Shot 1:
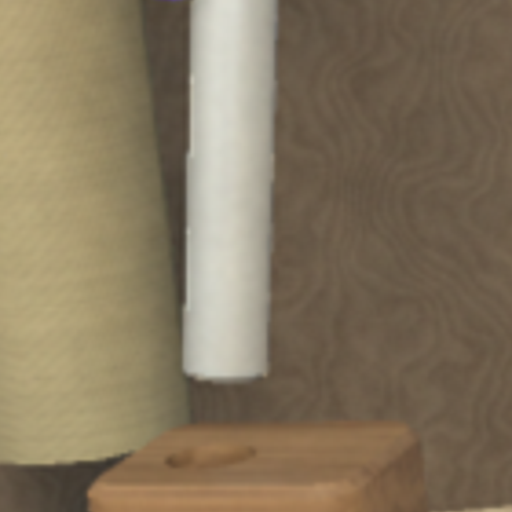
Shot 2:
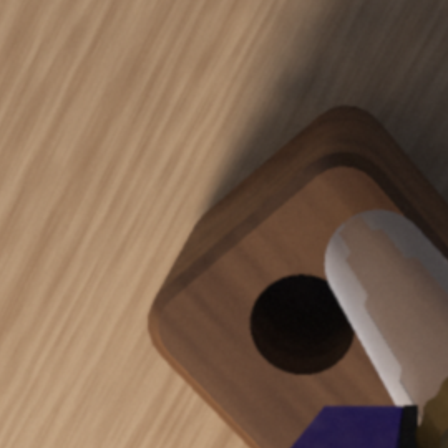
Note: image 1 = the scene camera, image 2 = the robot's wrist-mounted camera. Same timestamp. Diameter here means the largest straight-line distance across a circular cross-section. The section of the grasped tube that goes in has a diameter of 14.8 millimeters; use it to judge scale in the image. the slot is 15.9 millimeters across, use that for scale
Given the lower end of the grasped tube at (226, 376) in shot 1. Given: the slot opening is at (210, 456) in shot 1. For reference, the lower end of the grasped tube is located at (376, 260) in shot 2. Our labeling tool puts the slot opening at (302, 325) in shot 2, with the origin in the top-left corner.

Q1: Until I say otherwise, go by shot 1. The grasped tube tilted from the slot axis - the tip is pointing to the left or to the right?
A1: left
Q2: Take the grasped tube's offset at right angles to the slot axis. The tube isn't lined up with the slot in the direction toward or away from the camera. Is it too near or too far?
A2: Too far
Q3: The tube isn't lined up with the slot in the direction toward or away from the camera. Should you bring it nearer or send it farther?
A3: Nearer
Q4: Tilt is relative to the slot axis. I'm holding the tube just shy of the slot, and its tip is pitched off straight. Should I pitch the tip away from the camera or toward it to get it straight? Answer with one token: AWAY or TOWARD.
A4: AWAY
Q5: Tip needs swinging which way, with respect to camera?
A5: Away from the camera.
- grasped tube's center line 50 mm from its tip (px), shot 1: (233, 92)
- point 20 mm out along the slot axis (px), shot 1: (196, 343)
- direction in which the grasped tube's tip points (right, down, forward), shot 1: [-0.02, 1.00, 0.08]
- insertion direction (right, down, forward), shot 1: [0.13, 0.98, 0.13]
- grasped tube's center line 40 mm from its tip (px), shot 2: (434, 341)
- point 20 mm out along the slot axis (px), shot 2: (297, 365)
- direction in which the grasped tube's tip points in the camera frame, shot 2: [-0.25, -0.33, 0.91]
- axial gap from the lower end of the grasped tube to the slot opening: 10.1 mm
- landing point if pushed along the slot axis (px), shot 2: (375, 244)
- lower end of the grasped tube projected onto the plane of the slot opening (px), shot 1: (232, 431)
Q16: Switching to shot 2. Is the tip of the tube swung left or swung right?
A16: It's swung left.
